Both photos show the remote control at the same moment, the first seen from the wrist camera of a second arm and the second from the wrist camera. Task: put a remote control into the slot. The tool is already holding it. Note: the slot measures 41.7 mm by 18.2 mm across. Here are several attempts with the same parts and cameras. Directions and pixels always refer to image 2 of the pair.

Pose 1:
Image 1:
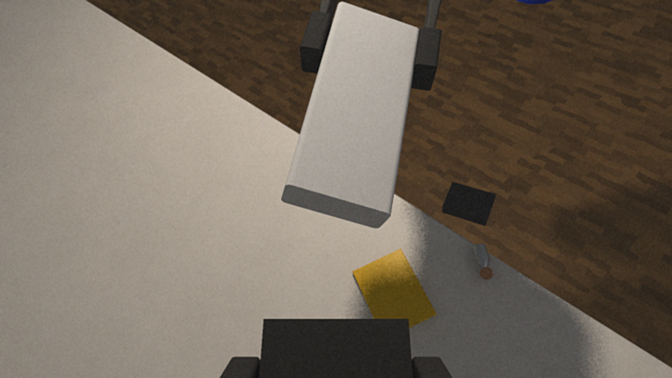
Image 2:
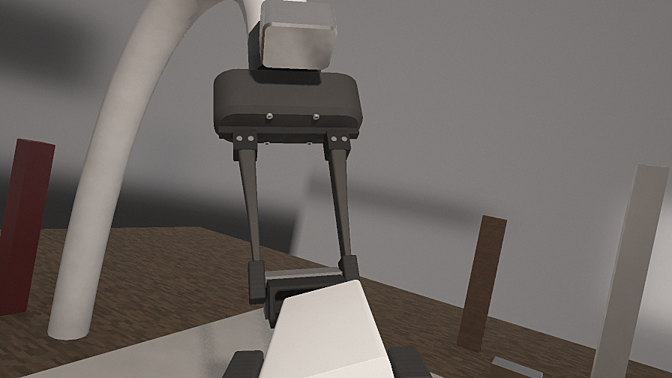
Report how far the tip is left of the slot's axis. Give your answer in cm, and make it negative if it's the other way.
-0.03
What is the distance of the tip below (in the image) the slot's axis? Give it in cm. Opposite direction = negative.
-1.12
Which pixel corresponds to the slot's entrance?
[310, 304]
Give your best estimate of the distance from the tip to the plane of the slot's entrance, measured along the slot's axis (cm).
4.08

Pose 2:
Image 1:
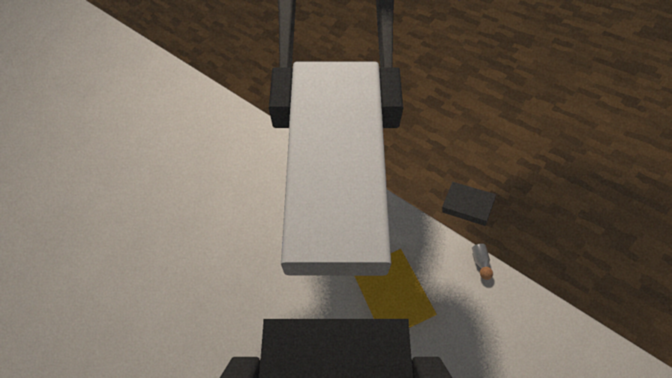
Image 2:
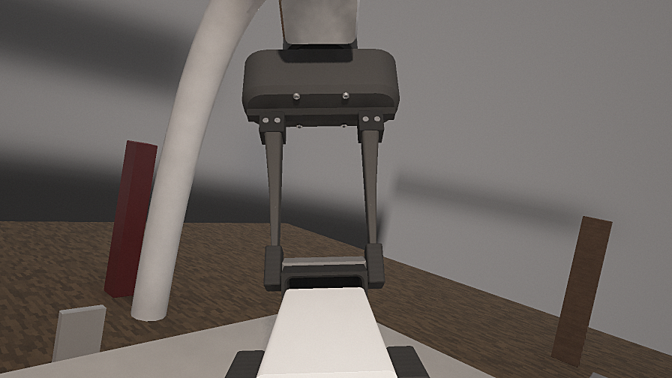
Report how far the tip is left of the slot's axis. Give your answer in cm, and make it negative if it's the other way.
0.00
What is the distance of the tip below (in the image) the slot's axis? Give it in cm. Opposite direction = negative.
0.00
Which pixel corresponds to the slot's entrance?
[324, 294]
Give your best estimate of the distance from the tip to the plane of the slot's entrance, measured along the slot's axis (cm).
2.05
